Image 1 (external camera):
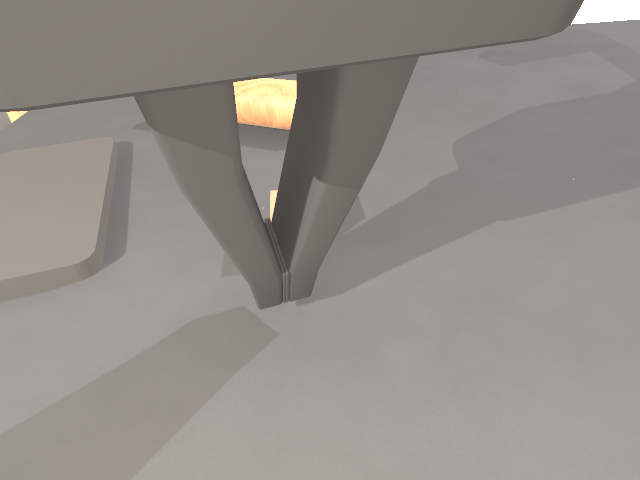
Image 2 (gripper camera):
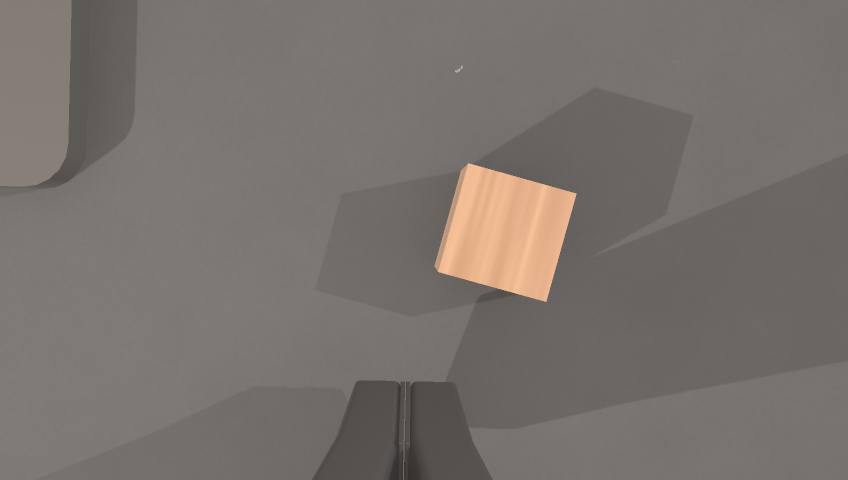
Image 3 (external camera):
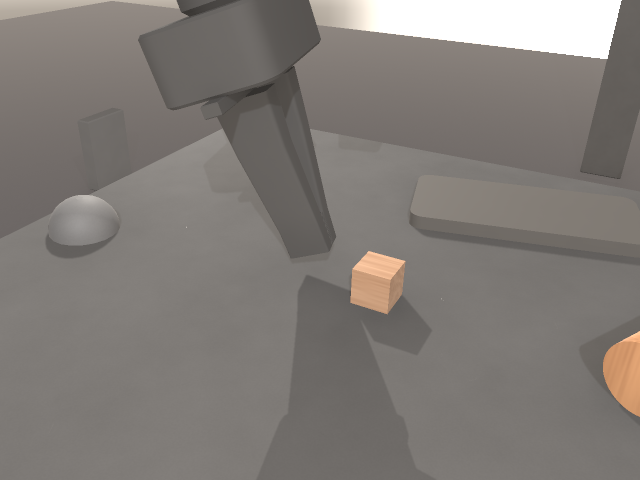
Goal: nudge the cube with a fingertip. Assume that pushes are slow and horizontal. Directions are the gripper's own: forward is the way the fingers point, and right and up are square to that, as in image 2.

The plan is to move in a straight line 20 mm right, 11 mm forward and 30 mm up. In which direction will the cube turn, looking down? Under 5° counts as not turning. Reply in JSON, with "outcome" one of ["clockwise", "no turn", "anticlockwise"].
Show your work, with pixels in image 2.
The push goes from (404, 433) to (510, 273).
In image 2, it goes mostly up.
The center of mass is at (500, 232).
The push's line passes right of the center of mass.
Pushing up, right of the center of mass, turns it counterclockwise.
Answer: {"outcome": "anticlockwise"}

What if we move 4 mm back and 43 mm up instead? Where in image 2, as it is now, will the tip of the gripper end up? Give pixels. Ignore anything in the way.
(409, 233)

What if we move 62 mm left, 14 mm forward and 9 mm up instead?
(102, 348)

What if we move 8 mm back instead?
(403, 460)

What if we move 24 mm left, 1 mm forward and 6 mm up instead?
(279, 402)

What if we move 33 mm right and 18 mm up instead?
(586, 353)

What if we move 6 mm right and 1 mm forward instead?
(435, 430)
